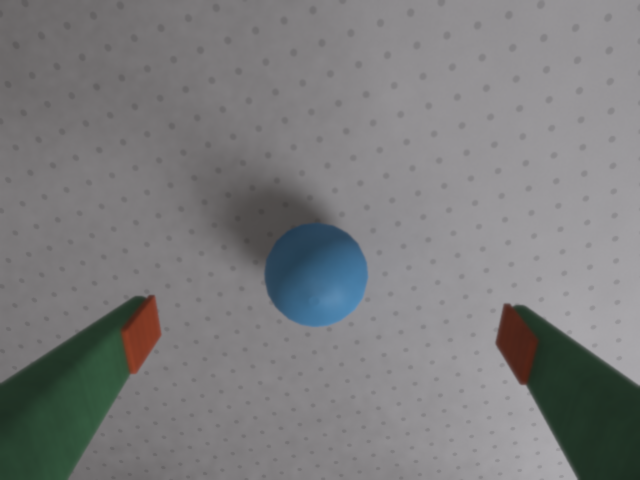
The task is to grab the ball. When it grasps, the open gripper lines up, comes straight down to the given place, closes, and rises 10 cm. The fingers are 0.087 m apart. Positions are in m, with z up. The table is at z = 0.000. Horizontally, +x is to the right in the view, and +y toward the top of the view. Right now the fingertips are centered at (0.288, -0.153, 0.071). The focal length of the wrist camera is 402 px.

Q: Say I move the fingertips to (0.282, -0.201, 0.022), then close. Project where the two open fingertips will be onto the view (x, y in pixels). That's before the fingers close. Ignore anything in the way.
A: (209, 349) and (419, 355)

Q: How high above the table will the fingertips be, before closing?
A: 0.022 m

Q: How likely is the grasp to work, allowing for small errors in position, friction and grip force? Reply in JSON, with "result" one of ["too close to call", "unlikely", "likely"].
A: {"result": "unlikely"}

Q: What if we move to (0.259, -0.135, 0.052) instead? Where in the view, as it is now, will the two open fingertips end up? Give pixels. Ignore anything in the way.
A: (73, 224) and (378, 230)

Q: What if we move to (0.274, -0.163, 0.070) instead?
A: (113, 344) and (438, 353)

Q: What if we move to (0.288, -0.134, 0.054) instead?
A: (171, 224) and (488, 230)

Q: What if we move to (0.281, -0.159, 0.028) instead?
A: (189, 263) and (431, 269)

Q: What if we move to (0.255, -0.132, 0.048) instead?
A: (66, 208) and (363, 213)

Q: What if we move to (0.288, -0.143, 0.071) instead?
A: (153, 282) and (505, 290)

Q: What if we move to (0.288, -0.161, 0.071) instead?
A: (163, 341) and (493, 349)
